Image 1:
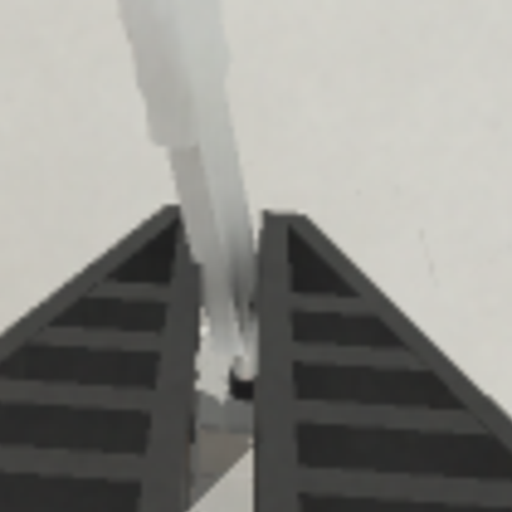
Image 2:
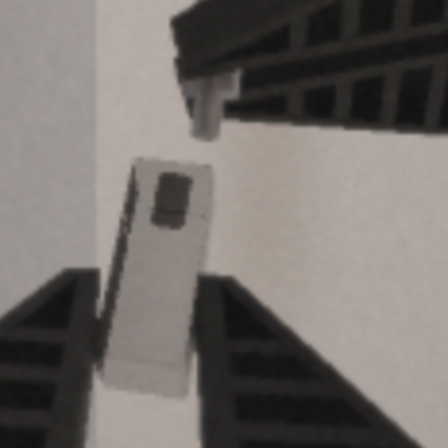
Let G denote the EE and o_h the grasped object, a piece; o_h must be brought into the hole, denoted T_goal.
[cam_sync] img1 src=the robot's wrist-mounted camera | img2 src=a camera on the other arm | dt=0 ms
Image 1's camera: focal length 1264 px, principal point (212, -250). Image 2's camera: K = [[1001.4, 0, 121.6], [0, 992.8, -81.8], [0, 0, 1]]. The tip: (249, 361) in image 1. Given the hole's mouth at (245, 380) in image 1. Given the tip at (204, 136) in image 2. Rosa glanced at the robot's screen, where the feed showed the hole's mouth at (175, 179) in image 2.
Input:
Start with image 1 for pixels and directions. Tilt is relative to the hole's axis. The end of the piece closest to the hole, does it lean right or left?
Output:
It leans right.

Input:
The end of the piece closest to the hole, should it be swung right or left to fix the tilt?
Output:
It should be swung left.

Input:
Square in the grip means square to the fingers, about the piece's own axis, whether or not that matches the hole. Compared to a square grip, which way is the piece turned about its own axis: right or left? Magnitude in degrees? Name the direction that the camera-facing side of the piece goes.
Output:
Can't tell exactly from this view: somewhere between 20.0 degrees left and 10.0 degrees right. A closer look or another angle would help.

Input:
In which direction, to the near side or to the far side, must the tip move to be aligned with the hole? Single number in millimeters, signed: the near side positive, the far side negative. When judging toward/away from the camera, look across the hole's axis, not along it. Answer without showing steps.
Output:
-3.0

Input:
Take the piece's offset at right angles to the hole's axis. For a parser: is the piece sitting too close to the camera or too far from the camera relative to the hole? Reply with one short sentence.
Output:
It is too close to the camera.

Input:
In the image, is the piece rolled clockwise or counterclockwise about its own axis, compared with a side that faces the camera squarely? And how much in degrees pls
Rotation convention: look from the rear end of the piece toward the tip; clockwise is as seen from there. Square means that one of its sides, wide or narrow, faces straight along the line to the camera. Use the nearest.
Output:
Hard to tell from this view: somewhere between 32.0 degrees clockwise and 2.0 degrees clockwise. A closer look or another angle would help.

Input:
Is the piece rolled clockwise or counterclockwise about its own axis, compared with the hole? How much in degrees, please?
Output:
Can't tell exactly from this view: somewhere between 24.0 degrees clockwise and 6.0 degrees counterclockwise. A closer look or another angle would help.
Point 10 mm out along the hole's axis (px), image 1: (251, 317)
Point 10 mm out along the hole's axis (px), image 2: (185, 119)
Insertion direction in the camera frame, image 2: [-0.19, 0.68, -0.71]
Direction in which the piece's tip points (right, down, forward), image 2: [-0.16, 0.81, -0.57]
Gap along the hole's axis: 7.5 mm
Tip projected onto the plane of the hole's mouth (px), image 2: (197, 182)
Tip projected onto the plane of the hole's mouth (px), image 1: (245, 408)
